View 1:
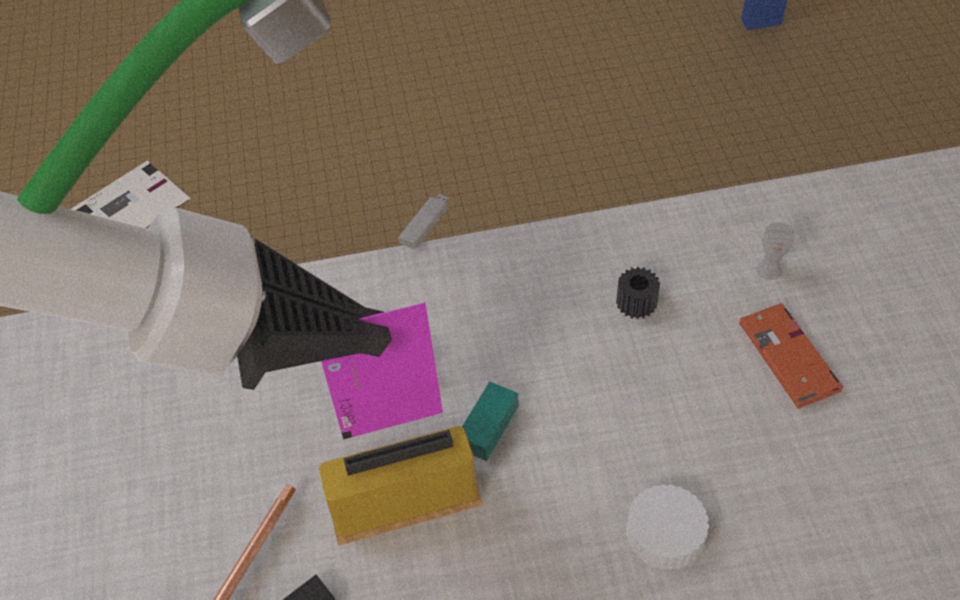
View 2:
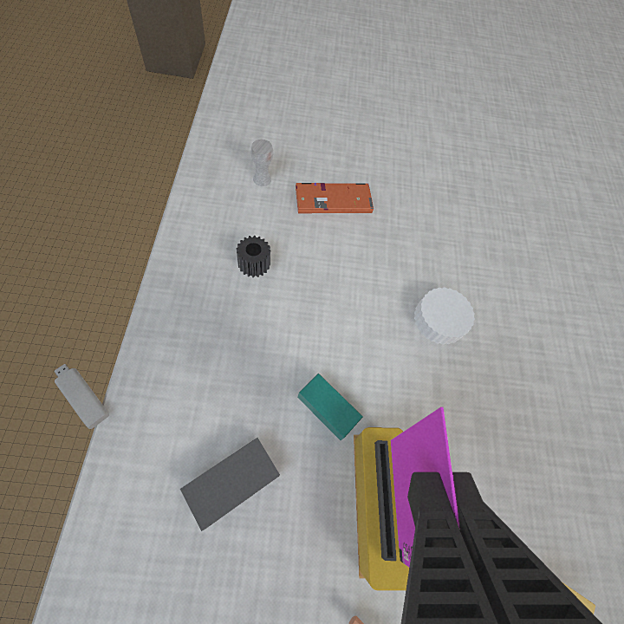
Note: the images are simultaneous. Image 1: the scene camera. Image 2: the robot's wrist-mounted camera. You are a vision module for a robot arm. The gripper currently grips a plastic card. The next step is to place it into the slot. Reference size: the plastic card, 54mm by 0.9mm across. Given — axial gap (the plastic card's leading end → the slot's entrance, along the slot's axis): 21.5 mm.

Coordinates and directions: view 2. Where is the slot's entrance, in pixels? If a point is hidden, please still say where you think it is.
(386, 497)
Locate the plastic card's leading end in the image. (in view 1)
(393, 425)
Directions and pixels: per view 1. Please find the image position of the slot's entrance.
(397, 448)
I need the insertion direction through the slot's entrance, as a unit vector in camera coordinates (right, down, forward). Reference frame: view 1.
[0.07, 0.67, 0.74]
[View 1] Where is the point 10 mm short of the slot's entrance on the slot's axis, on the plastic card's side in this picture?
(395, 437)
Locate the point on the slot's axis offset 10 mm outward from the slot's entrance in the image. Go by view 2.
(389, 497)
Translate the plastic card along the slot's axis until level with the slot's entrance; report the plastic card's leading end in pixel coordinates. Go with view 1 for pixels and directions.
(398, 449)
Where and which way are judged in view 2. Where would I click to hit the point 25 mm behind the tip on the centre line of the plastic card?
(407, 497)
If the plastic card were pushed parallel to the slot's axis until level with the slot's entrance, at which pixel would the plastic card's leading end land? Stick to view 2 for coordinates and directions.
(387, 496)
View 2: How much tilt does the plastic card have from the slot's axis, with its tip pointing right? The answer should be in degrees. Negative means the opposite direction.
0
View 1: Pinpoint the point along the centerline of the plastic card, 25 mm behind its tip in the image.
(387, 396)
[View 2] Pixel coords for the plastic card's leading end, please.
(395, 497)
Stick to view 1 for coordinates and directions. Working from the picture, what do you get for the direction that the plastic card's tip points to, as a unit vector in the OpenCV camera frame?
[0.07, 0.68, 0.73]
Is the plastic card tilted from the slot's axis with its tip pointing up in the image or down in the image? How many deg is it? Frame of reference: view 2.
0°
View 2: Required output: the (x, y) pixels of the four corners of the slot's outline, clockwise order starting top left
(380, 443), (384, 443), (392, 556), (387, 556)
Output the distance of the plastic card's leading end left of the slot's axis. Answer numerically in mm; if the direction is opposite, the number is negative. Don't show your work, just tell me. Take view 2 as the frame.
-0.8
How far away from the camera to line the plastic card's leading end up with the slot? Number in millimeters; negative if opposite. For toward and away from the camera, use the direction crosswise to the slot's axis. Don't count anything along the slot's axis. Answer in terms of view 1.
0.8
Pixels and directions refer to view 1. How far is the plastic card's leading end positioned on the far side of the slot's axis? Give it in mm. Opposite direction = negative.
-0.8
